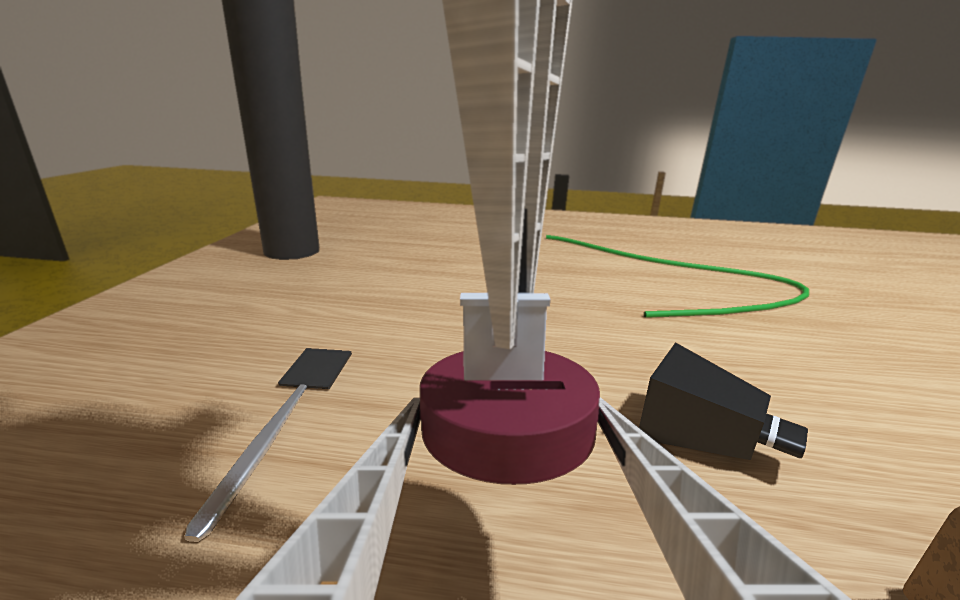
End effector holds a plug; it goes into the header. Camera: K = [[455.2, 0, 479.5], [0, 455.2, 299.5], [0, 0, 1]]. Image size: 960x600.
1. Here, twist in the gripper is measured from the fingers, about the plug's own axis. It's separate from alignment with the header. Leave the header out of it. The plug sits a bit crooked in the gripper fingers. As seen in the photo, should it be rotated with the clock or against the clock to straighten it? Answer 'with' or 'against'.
with
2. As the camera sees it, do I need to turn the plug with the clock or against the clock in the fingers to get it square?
with
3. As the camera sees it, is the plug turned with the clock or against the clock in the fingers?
against
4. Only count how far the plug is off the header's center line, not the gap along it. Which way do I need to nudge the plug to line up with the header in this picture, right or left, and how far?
Right, 7 mm
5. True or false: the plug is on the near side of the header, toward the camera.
True
